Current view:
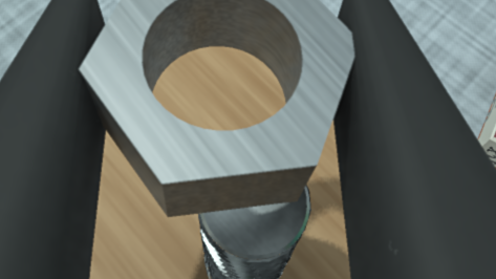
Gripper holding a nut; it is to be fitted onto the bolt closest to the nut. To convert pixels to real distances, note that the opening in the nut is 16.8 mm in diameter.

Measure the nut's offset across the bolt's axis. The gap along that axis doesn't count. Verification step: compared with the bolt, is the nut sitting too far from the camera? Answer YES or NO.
YES
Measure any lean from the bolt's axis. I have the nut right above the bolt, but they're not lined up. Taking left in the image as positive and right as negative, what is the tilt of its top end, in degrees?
-2°
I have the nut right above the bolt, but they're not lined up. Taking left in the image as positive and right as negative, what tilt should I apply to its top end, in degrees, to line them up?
2°
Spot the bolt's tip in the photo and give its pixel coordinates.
[254, 200]
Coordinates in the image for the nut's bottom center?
[218, 106]
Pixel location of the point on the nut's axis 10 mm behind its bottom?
[221, 70]
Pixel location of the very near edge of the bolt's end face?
[251, 255]
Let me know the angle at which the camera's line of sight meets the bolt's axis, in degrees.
15
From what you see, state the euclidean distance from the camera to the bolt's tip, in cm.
8.8 cm
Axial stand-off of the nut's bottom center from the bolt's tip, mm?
Can't tell exactly when looking along the axis: probably 11 to 22 mm. A side view would settle it.
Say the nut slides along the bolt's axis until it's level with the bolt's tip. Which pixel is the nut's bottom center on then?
[218, 145]
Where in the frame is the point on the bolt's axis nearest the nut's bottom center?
[260, 167]
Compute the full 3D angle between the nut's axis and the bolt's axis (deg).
2
